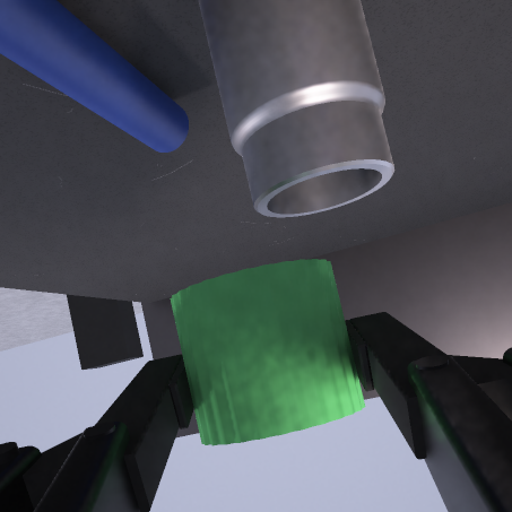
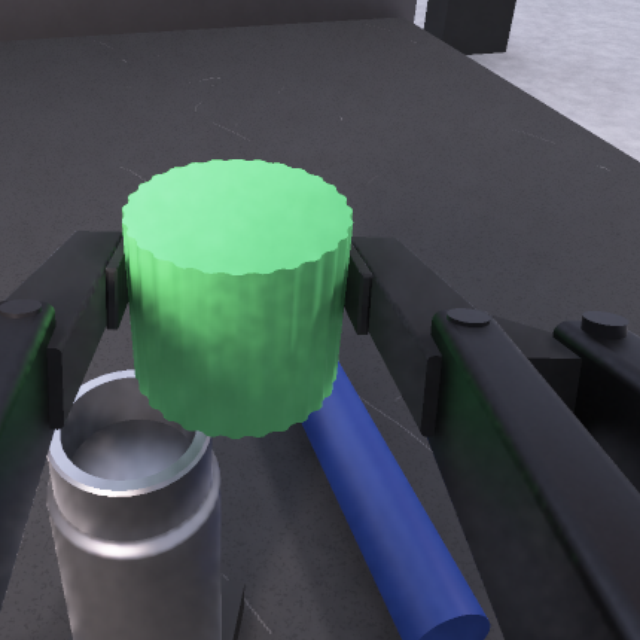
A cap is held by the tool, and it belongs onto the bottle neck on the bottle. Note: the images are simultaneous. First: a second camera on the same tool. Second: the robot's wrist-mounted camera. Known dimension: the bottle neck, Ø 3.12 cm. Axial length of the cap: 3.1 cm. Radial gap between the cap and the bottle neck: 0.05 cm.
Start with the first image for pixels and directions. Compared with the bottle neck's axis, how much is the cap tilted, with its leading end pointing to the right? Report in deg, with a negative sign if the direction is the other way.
0
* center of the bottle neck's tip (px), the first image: (324, 193)
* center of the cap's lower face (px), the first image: (251, 282)
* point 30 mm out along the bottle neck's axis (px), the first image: (356, 327)
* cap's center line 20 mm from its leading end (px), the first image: (271, 372)
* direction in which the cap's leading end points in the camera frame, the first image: [-0.22, -0.97, 0.07]
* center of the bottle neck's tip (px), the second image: (129, 424)
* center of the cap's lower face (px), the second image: (235, 361)
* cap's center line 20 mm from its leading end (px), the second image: (236, 268)
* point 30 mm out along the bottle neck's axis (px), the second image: (116, 296)
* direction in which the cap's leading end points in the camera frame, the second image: [0.00, 0.86, 0.51]
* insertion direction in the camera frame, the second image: [0.00, 0.86, 0.51]
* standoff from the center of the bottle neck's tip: 15.4 mm
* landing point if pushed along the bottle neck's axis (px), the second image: (234, 423)
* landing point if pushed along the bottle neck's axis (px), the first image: (235, 215)
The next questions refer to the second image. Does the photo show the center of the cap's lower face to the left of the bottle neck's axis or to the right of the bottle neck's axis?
right
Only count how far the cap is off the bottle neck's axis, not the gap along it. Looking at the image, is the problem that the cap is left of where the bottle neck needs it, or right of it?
It's right of it.
